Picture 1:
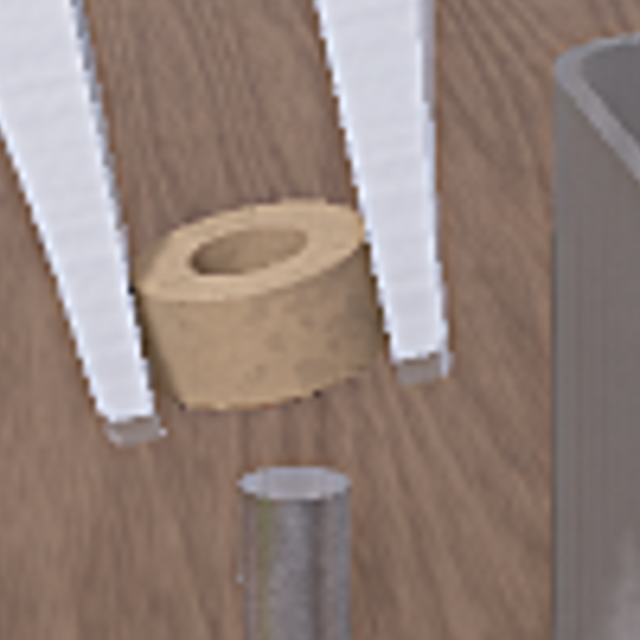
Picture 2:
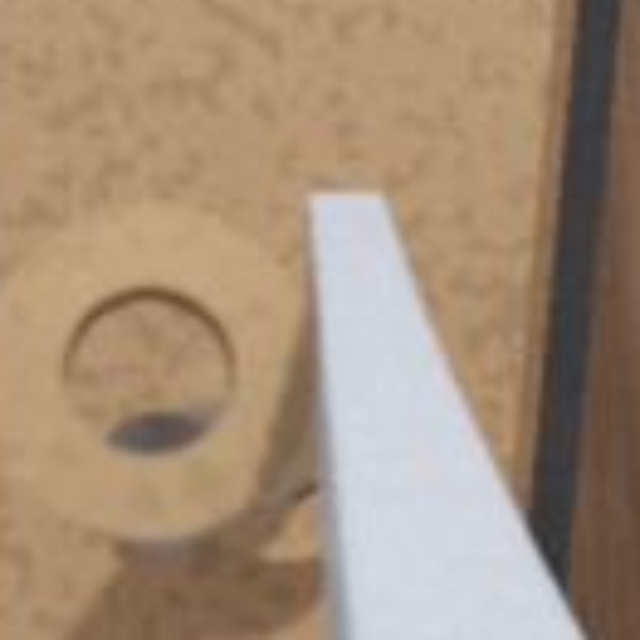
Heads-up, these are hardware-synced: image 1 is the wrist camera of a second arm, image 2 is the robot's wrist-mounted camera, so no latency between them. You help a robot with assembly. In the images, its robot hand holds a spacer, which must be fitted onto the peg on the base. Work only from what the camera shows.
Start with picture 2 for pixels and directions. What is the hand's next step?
Swing the spacer's rear end 11° to the left and 6° toward the bottom of the picture, pivoting on its leading end. Shift the spacer 0.15 cm to the left and 0.55 cm toward the bottom of the picture. Then slide it straight on.
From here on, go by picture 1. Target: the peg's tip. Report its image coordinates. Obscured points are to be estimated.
(294, 482)
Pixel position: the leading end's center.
(272, 360)
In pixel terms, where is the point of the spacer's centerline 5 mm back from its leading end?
(256, 289)
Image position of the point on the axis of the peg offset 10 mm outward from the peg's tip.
(293, 336)
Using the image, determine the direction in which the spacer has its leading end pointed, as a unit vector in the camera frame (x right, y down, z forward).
[0.22, 0.92, 0.32]
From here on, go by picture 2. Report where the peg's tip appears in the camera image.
(159, 480)
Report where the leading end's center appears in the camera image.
(149, 381)
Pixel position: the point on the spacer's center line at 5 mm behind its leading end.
(149, 374)
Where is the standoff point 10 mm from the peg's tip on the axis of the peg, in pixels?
(118, 494)
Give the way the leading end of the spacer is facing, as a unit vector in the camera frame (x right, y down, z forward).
[0.03, 0.13, 0.99]
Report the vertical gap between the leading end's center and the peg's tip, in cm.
1.00 cm
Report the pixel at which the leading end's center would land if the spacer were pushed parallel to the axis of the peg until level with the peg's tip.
(188, 374)
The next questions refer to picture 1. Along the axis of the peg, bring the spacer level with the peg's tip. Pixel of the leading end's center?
(274, 508)
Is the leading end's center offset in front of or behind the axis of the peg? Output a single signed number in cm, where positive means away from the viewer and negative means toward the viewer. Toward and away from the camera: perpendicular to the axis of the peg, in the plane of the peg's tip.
-0.55
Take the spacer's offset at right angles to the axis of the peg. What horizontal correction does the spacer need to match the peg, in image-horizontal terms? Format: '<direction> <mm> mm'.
right 1.4 mm
